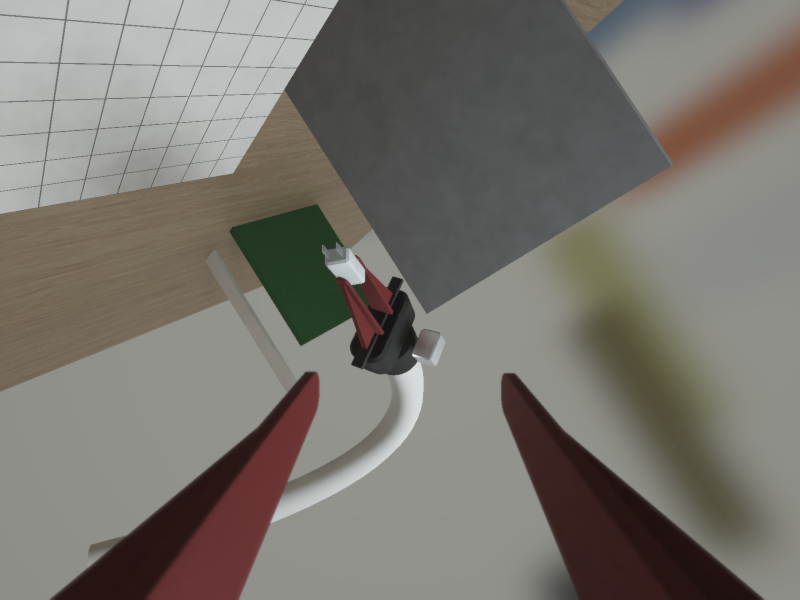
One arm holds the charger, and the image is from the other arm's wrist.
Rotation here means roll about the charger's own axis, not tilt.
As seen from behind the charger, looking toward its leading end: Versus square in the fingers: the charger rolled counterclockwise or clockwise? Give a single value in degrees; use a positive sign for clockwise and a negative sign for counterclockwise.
25.3
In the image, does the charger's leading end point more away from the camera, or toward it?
Toward
